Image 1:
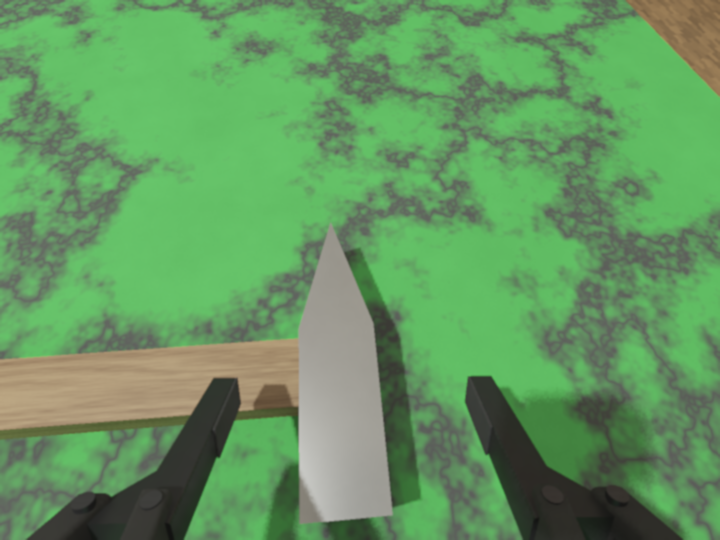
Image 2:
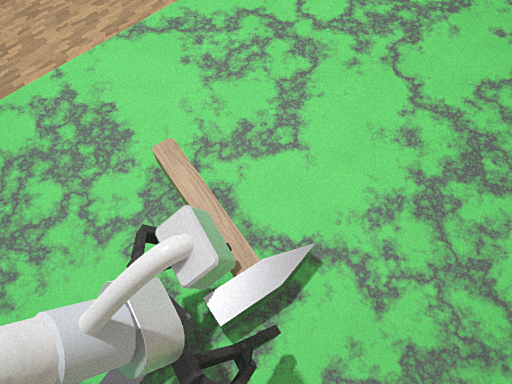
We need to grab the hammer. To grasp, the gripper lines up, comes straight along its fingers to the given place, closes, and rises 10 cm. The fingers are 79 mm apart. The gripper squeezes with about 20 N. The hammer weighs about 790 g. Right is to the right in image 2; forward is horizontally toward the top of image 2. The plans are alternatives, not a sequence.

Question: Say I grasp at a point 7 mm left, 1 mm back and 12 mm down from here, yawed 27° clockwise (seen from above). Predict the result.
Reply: It slips out of the fingers as they lift.

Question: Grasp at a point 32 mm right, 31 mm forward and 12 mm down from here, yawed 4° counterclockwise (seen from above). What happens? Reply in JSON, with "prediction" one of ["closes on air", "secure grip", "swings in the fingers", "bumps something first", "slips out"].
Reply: {"prediction": "slips out"}
